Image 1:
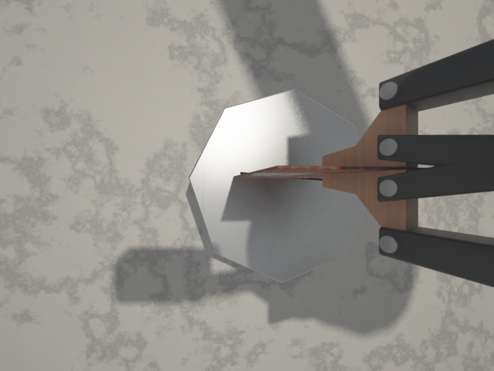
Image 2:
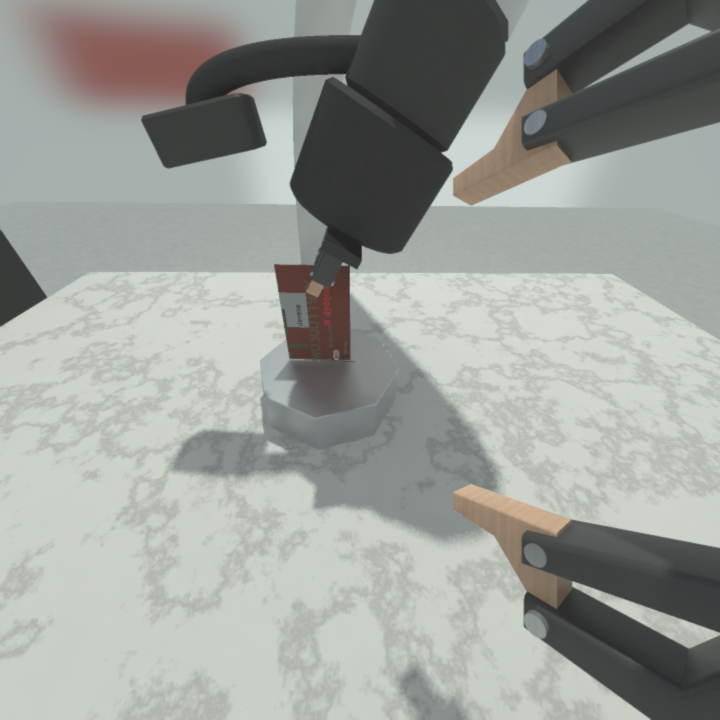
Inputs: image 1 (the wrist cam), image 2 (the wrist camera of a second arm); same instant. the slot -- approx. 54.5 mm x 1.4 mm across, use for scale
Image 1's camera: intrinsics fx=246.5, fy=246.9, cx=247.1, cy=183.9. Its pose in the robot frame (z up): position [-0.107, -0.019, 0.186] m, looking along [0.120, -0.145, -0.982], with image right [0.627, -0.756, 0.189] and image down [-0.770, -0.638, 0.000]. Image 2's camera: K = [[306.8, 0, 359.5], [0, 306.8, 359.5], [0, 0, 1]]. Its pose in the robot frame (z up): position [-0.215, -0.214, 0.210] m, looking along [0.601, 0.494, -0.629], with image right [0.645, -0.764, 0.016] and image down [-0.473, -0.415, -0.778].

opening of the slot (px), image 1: (283, 176)
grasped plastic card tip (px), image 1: (276, 177)
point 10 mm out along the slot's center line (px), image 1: (288, 175)
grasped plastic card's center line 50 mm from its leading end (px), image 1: (313, 173)
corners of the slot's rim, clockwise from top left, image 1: (241, 172), (321, 178), (321, 180), (241, 174)
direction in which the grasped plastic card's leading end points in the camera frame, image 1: [-0.19, 0.00, 0.98]
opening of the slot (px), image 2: (325, 360)
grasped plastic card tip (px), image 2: (319, 359)
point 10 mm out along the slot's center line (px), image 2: (324, 351)
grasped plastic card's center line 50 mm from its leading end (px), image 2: (315, 309)
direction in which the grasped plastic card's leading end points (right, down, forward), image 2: [-0.02, 0.78, 0.63]
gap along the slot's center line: 1.1 mm
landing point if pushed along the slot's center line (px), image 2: (320, 360)
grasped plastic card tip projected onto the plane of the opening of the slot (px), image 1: (276, 177)

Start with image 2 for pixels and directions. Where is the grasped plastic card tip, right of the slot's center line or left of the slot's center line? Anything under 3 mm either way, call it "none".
left

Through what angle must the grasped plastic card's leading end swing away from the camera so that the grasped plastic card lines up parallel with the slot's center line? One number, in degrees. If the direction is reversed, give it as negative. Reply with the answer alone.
0

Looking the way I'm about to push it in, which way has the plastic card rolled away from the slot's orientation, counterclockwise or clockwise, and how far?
Counterclockwise, 4°.

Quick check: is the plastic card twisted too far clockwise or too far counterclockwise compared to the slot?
counterclockwise

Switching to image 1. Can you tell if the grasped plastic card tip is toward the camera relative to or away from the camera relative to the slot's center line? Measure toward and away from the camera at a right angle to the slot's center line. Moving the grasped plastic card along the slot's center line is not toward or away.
toward

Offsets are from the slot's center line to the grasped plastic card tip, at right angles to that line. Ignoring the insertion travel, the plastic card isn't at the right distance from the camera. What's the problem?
It's too close to the camera.
